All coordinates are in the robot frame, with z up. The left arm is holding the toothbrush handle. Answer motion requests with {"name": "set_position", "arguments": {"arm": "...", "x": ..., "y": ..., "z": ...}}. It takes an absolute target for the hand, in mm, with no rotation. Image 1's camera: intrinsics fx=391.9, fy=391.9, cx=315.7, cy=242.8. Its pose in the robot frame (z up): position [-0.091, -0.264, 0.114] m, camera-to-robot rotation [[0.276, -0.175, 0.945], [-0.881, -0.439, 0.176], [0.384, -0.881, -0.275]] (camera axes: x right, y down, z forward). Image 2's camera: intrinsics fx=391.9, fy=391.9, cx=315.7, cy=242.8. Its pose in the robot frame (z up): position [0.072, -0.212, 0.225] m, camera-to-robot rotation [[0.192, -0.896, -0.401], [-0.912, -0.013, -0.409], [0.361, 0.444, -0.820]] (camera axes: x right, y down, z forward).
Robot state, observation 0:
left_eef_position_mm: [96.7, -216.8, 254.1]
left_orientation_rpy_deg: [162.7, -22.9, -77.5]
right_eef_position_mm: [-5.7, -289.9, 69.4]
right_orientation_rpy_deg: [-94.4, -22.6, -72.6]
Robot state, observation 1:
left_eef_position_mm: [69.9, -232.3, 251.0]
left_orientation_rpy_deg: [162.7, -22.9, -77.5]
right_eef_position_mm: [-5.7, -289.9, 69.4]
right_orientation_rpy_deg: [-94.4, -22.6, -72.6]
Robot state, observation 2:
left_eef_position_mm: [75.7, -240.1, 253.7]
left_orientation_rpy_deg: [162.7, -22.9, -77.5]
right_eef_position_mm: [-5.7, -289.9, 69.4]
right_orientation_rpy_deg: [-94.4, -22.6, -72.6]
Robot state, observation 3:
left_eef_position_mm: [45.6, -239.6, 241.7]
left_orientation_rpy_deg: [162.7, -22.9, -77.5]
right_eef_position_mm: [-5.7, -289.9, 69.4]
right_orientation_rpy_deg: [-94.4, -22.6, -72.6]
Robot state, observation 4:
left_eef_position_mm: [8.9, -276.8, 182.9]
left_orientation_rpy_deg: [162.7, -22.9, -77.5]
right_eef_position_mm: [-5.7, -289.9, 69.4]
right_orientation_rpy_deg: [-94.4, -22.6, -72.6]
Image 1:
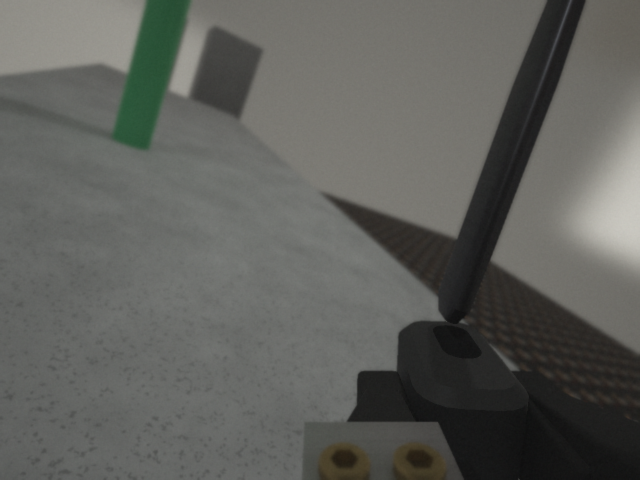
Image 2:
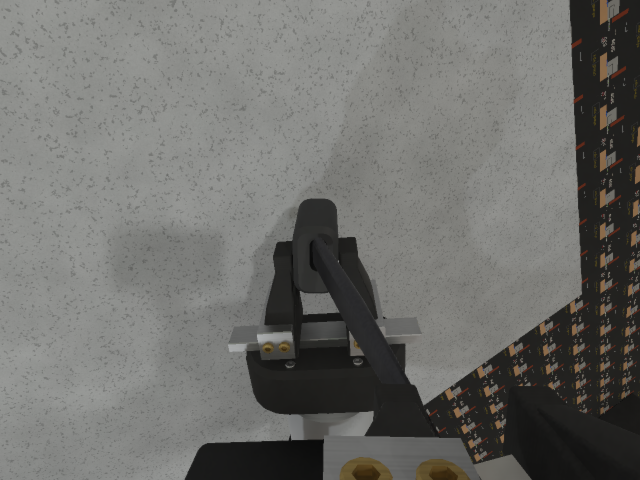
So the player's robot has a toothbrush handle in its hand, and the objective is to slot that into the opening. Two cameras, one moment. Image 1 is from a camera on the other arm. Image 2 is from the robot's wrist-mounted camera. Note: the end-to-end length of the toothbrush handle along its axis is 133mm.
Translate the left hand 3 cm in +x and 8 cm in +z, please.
{"name": "set_position", "arguments": {"arm": "left", "x": 38.9, "y": -276.8, "z": 262.9}}

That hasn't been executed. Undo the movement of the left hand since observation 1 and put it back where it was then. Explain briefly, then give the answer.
Now at [8.9, -276.8, 182.9]
Move by [61.0, 44.5, 68.1]
x: 8.9 + 61.0 = 69.9
y: -276.8 + 44.5 = -232.3
z: 182.9 + 68.1 = 251.0
Final answer: {"name": "set_position", "arguments": {"arm": "left", "x": 69.9, "y": -232.3, "z": 251.0}}

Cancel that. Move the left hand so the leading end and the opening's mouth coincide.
{"name": "set_position", "arguments": {"arm": "left", "x": 4.0, "y": -279.8, "z": 180.3}}
